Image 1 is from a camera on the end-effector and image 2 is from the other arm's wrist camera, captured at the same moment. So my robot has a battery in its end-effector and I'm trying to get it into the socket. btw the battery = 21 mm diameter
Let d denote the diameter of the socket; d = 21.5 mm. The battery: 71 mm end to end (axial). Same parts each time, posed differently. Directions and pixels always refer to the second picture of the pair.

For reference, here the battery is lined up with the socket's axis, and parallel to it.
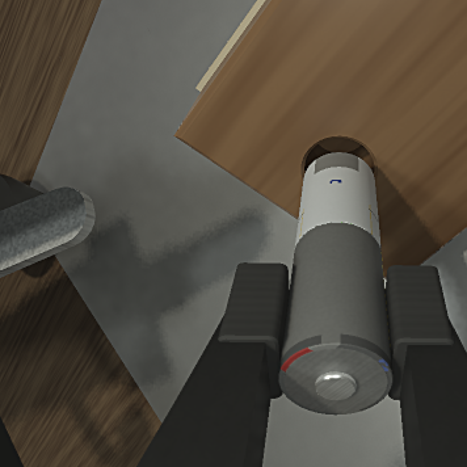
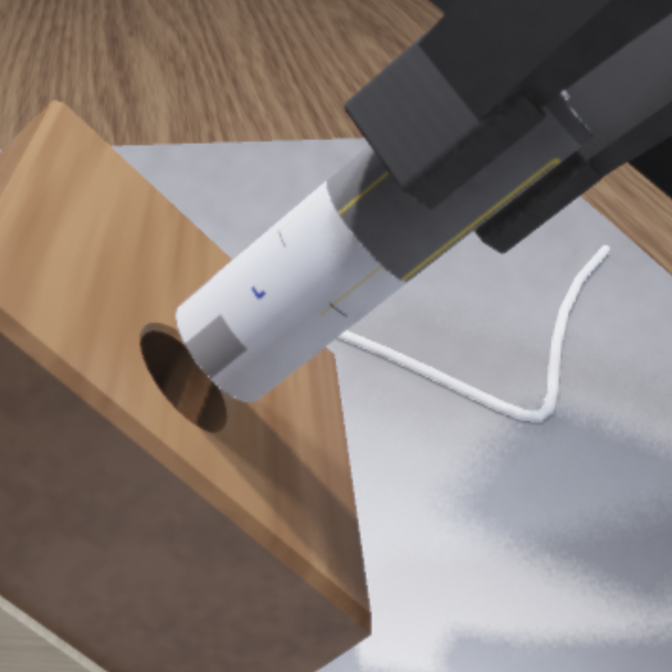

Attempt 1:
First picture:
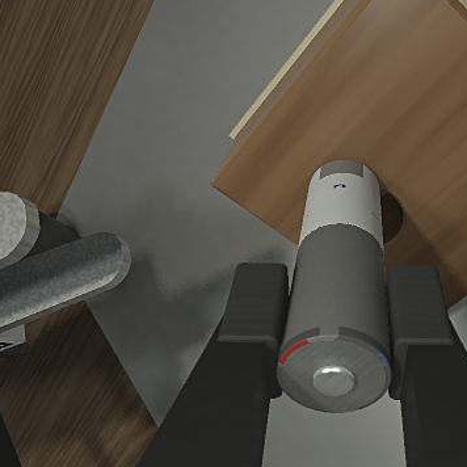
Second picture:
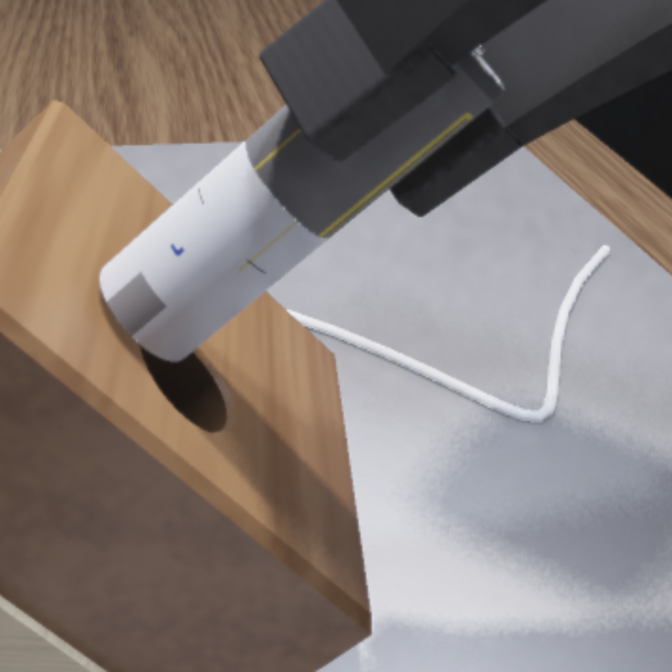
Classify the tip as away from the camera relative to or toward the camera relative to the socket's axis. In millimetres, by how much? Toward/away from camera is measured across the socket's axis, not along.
Toward, 1.6 mm

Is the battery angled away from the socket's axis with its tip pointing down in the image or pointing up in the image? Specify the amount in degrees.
0°
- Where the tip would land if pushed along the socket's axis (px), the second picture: (135, 319)

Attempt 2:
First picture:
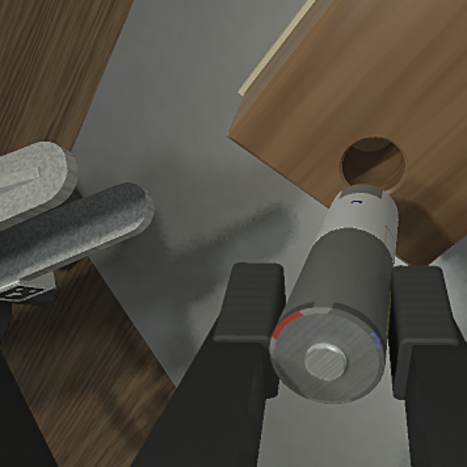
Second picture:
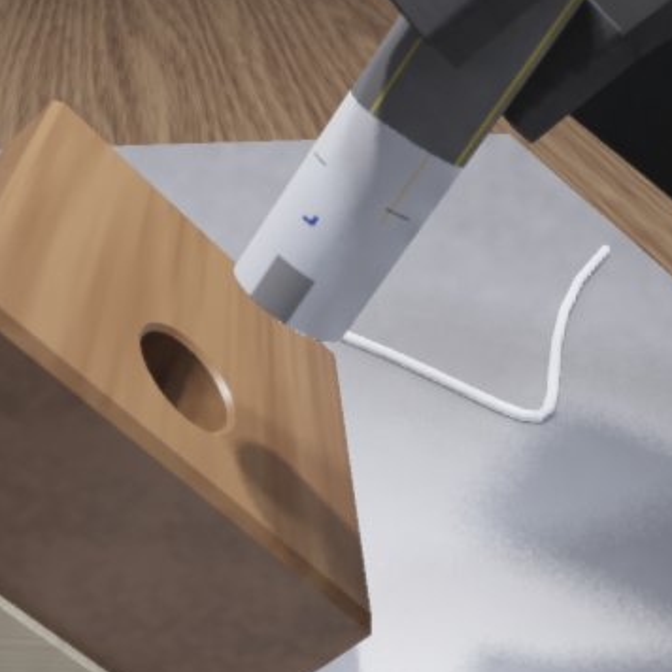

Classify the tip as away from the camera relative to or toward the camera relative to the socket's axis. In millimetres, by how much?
Toward, 4.8 mm

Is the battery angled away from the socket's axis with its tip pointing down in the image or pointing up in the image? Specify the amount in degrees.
Down, 16°
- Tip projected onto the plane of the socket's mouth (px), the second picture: (182, 388)
